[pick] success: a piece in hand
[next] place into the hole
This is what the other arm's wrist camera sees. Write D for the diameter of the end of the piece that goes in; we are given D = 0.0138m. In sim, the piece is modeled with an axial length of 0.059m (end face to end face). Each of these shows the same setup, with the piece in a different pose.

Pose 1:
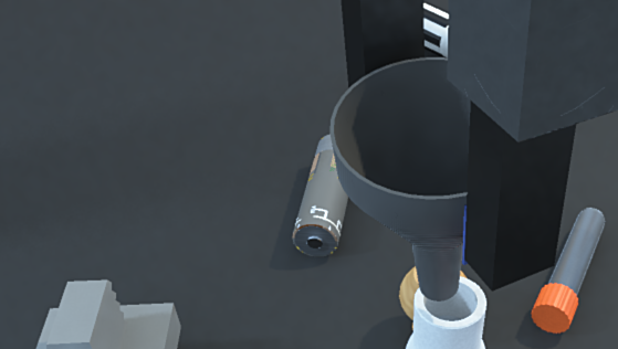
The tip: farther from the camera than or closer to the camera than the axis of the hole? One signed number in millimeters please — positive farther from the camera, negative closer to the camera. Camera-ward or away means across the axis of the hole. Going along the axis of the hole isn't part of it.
-2.2
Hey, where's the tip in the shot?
[439, 284]
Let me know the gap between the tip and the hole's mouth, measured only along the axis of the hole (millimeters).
8.5

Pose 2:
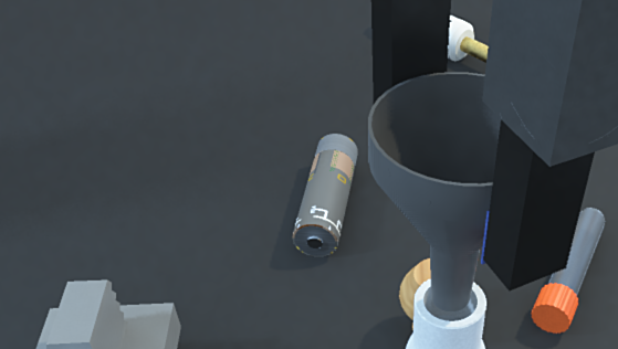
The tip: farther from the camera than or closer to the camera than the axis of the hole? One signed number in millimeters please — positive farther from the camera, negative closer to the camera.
-0.1
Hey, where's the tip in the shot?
[450, 296]
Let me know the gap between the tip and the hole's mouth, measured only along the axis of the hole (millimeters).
1.6

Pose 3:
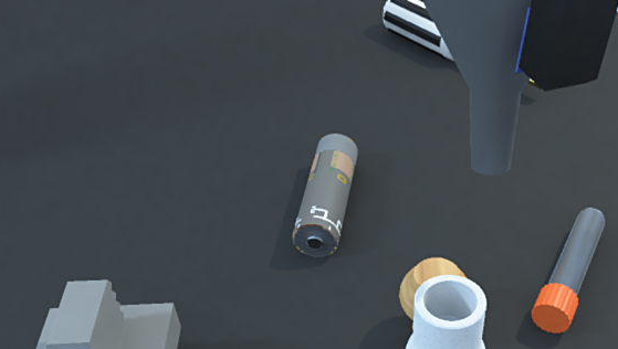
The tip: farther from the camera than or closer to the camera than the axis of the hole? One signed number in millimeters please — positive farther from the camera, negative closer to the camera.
25.5
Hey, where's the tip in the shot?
[490, 166]
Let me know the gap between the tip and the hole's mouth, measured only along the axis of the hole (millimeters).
29.4

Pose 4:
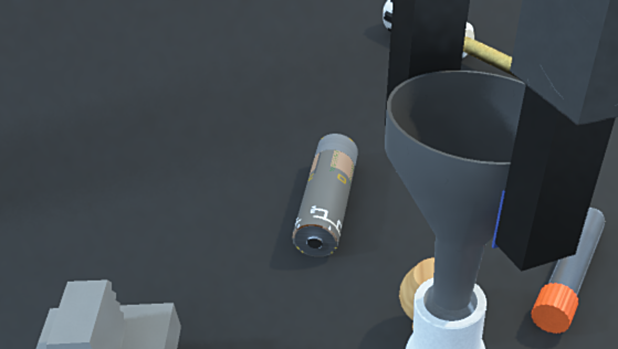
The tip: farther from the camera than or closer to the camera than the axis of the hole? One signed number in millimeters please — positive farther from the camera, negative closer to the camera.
0.5
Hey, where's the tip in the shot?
[451, 297]
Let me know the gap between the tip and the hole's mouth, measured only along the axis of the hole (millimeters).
0.8

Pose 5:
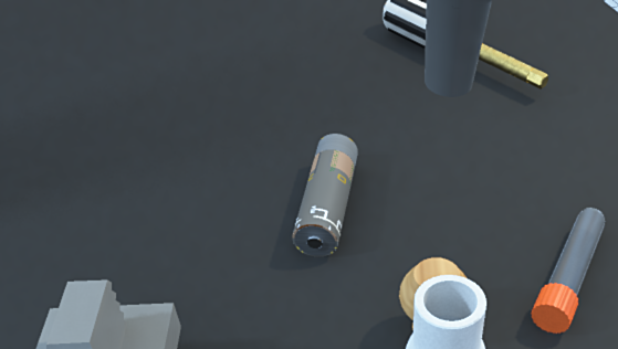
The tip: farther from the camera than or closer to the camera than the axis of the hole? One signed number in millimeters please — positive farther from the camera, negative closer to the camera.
8.1
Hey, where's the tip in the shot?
[448, 82]
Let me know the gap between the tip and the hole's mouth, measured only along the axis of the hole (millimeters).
66.0

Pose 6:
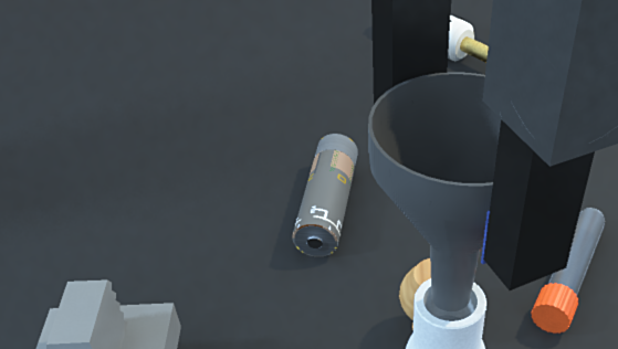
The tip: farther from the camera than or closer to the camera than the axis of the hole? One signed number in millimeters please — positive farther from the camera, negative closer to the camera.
0.0
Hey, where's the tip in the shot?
[450, 296]
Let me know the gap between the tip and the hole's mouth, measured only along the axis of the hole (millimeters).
1.4
